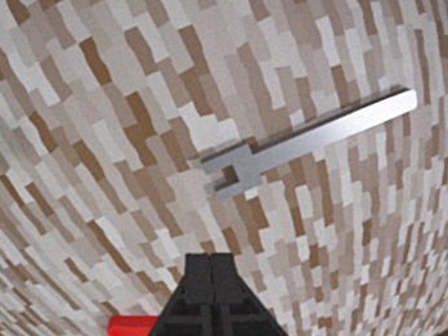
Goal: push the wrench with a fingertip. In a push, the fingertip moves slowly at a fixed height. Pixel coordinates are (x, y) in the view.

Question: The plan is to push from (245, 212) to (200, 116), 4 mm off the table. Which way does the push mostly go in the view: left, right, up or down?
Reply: up

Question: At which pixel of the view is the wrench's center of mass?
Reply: (313, 137)

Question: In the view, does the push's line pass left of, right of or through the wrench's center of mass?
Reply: Left of it

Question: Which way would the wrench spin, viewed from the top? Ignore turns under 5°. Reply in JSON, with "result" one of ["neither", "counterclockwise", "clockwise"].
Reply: {"result": "clockwise"}
